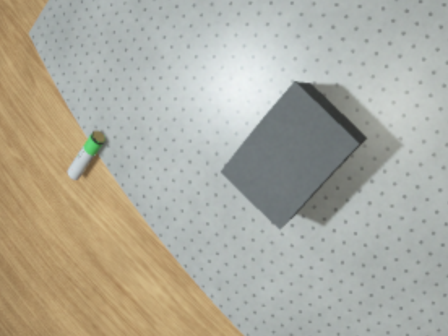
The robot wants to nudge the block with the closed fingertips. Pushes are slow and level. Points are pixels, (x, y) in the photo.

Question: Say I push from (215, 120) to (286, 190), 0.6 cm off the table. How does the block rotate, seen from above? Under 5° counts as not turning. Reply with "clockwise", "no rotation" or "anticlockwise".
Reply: anticlockwise
